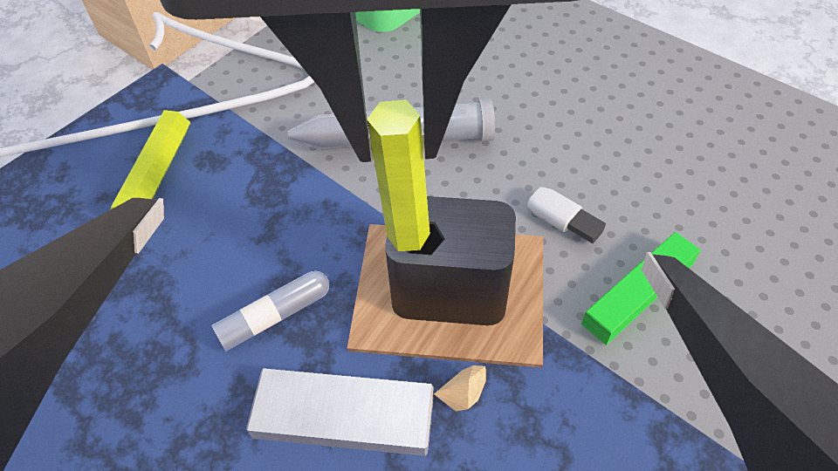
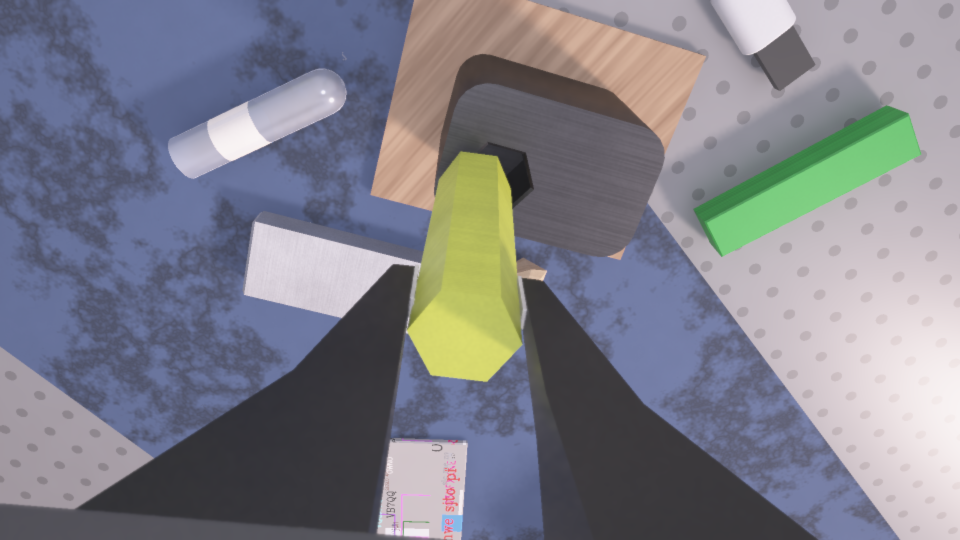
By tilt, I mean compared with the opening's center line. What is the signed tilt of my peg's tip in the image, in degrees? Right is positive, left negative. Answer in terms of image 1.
2°
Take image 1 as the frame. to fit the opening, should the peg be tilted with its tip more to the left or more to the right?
left
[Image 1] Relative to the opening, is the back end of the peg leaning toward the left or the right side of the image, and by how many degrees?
Toward the left side, 2 degrees
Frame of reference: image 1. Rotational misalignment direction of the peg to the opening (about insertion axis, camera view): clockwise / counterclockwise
counterclockwise
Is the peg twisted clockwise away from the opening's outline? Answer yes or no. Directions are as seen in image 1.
No
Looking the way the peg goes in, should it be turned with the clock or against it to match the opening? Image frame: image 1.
With it
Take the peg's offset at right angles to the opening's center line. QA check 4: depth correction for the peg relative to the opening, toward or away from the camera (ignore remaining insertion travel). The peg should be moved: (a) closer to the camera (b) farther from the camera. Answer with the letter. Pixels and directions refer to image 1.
b
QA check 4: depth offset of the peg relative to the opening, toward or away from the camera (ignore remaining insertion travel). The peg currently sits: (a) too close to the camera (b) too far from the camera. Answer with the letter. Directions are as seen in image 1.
a
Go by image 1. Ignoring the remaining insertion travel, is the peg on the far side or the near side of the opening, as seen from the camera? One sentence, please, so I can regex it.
It is on the near side.
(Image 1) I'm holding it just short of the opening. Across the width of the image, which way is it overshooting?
To the left.
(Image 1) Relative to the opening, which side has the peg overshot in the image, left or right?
Left
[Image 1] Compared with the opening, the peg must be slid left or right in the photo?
Right
